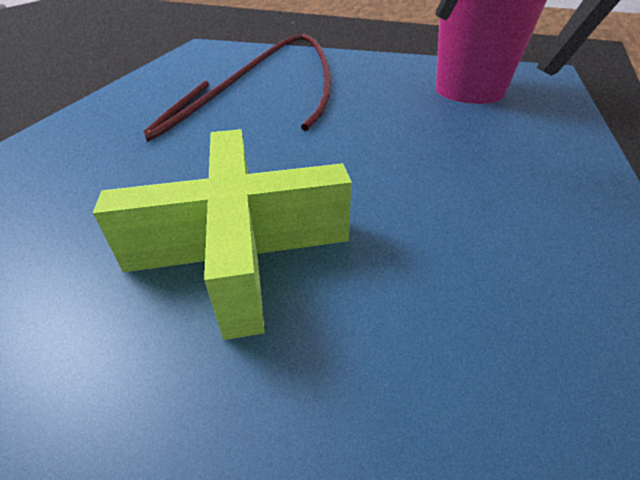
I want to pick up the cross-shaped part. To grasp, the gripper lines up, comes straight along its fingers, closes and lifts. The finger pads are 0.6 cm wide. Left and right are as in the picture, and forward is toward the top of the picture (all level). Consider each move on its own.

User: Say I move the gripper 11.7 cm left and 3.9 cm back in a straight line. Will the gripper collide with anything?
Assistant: No.

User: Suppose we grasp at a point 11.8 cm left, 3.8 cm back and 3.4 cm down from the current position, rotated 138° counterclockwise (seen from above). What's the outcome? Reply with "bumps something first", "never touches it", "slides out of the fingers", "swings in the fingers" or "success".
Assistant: never touches it

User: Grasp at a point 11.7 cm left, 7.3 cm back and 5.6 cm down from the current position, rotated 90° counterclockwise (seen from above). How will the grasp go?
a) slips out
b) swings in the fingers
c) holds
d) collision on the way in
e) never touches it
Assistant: c

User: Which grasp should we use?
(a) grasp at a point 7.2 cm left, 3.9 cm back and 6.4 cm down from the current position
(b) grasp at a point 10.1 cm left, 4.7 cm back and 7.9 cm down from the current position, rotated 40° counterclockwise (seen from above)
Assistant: (a)

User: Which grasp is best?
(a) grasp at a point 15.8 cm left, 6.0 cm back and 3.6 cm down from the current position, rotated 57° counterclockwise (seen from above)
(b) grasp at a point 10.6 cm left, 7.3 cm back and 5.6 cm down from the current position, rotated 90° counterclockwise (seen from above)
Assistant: (b)

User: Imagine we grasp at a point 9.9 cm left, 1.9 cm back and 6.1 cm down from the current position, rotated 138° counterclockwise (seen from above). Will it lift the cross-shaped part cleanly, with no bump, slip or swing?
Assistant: No.

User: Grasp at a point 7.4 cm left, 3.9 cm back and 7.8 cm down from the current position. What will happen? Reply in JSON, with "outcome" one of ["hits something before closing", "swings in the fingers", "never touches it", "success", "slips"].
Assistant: {"outcome": "hits something before closing"}

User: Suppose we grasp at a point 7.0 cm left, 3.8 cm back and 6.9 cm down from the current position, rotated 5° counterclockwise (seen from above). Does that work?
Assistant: Yes.

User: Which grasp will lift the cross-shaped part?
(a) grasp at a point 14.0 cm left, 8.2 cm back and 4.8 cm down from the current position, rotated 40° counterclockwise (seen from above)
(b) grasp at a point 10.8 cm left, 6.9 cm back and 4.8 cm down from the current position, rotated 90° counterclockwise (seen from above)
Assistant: (b)
